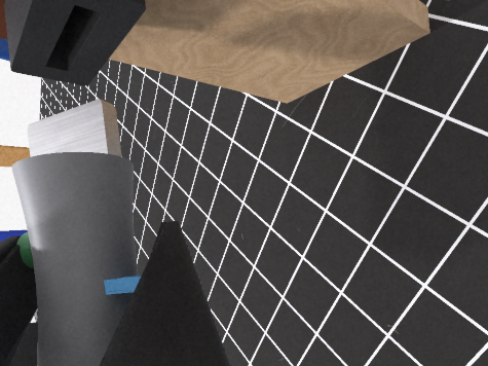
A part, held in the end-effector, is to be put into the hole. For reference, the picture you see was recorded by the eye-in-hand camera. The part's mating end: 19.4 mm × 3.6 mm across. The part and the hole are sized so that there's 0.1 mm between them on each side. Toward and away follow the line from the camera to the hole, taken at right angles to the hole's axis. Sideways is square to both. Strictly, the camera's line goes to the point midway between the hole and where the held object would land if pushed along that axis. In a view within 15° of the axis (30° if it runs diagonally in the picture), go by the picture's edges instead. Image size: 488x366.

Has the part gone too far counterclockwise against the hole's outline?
No
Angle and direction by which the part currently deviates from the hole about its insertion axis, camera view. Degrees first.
28° clockwise
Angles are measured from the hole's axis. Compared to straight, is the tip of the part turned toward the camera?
No
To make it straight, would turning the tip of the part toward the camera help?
Yes
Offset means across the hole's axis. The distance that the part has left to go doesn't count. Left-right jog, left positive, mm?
-1 mm
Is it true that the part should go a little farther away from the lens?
No
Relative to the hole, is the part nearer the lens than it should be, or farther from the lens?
Farther
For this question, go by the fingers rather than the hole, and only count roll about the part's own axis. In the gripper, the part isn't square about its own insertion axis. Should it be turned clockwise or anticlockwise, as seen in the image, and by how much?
clockwise, 19°
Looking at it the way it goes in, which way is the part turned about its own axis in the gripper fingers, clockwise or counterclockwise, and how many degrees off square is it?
19° counterclockwise
